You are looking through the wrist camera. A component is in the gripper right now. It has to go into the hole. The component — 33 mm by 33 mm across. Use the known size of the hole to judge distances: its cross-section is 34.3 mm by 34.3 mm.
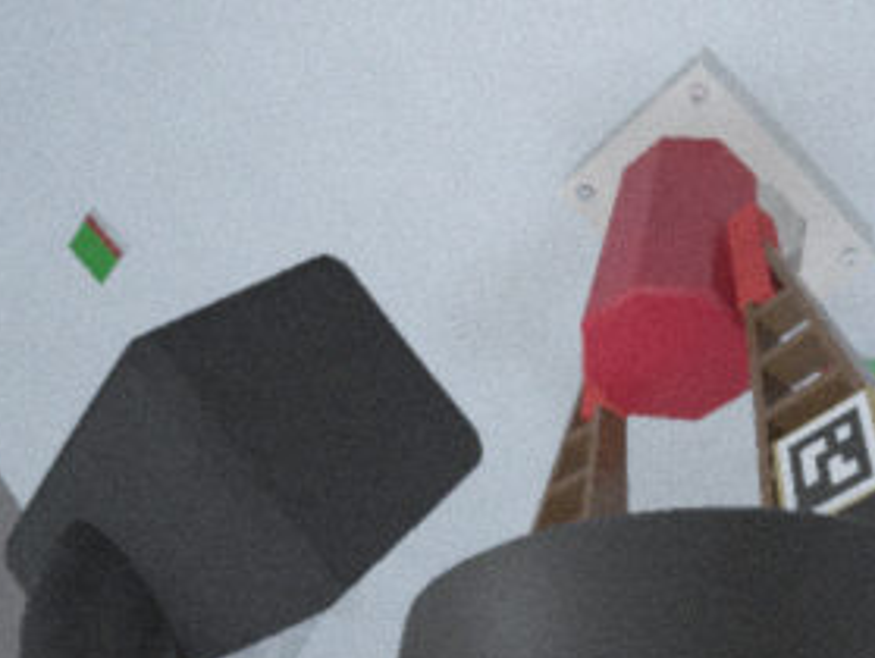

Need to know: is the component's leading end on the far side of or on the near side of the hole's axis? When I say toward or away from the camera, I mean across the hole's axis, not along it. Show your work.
Tip at (689, 194), hole at (737, 241)
Gap along the axis ≈ 2.2 mm
Pushed straight in, it lands at (690, 190)
Its miss has a component of 40.6 px to the near side
Scale that way ≈ 3.55 px/mm
Offset = 40.6 / 3.55 = 11.4 mm
Answer: Near side

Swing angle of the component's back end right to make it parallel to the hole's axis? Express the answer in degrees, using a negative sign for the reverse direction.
-4

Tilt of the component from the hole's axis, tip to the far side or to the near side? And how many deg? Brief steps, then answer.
If it were straight, the component would be seen about 25° from end-on
It's seen about 30° from end-on
Its back end leans 30 - 25 = 5° to the far side, so its tip points to the near side
Answer: Near side, 5 deg

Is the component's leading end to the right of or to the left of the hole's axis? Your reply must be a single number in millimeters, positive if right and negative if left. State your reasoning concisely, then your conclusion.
Tip at (689, 194), hole at (737, 241)
Gap along the axis ≈ 2.2 mm
Pushed straight in, it lands at (690, 190)
Its miss has a component of 56.7 px left
Scale that way ≈ 3.91 px/mm
Offset = 56.7 / 3.91 = 14.5 mm
Answer: -14.5
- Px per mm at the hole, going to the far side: 3.5
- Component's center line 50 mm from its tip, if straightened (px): (660, 297)
